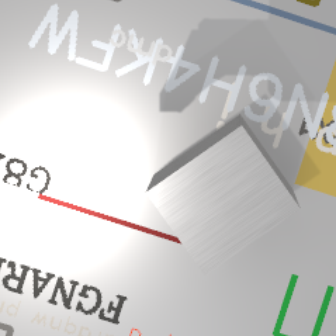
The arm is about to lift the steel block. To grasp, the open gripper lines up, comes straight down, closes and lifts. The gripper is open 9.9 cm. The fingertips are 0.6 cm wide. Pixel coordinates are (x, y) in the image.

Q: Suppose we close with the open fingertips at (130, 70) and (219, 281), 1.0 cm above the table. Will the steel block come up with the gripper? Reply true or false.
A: true
